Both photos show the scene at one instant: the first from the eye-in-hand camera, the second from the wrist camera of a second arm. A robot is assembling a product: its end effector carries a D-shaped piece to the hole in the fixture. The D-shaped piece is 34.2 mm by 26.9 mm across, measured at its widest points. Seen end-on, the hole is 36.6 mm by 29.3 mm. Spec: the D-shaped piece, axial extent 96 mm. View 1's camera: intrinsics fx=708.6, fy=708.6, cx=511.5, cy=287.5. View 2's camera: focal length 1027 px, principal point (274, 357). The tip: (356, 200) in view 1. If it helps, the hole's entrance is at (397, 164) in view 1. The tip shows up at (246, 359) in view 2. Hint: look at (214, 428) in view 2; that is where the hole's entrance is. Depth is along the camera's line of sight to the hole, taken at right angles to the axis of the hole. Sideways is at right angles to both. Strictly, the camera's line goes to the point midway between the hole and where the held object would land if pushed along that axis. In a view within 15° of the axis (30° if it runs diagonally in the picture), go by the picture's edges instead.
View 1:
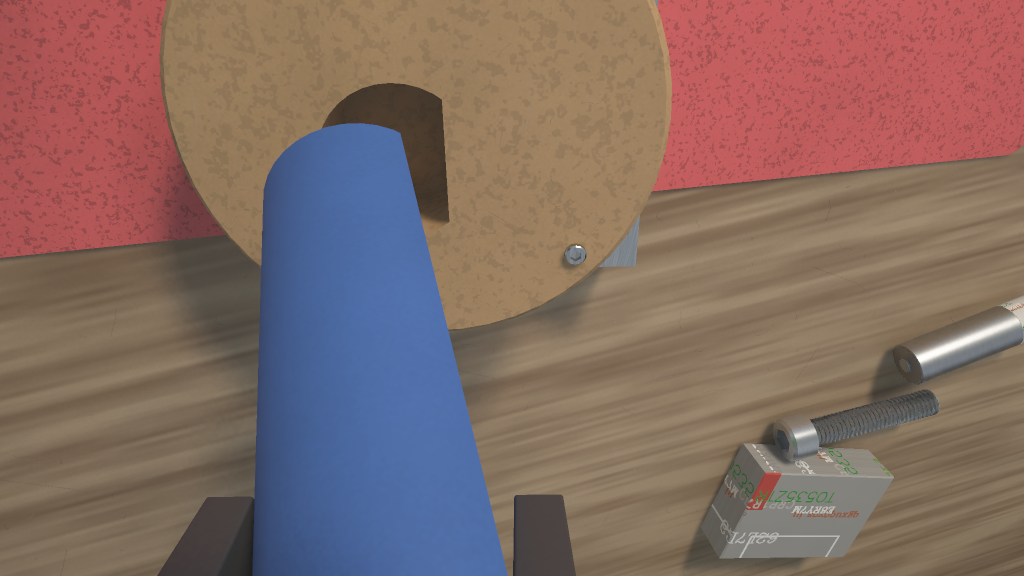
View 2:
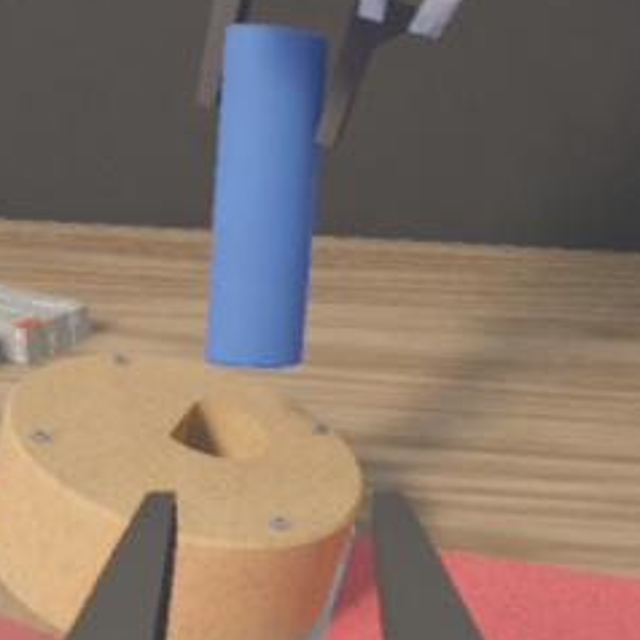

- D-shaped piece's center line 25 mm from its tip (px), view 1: (368, 284)
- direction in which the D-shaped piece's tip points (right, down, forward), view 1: [-0.23, -0.66, 0.72]
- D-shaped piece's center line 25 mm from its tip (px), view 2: (251, 277)
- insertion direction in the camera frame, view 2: [-0.27, 0.89, 0.38]
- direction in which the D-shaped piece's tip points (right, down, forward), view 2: [-0.07, 0.99, 0.14]
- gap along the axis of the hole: 27.0 mm
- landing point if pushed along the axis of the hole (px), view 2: (224, 435)
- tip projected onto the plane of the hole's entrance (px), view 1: (380, 153)

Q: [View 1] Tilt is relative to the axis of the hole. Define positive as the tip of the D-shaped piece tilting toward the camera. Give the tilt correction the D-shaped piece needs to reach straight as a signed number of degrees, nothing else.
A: -5

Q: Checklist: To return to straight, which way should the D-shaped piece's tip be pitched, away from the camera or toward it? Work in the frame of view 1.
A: The tip should be pitched 5° away from the camera.

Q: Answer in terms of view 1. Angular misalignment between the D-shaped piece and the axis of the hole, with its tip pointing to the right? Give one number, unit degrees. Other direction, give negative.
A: -18

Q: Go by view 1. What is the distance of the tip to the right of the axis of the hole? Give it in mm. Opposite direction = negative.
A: -4.6

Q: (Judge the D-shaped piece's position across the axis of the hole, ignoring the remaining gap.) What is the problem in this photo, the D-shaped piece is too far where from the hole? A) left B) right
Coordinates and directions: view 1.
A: A

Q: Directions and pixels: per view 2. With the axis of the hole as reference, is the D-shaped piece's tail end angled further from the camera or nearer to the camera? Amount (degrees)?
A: 15 degrees further

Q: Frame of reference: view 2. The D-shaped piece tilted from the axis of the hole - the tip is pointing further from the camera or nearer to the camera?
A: nearer

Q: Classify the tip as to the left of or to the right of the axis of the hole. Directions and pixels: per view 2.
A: right

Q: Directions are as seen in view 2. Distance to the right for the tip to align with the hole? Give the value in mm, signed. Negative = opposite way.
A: -3.4
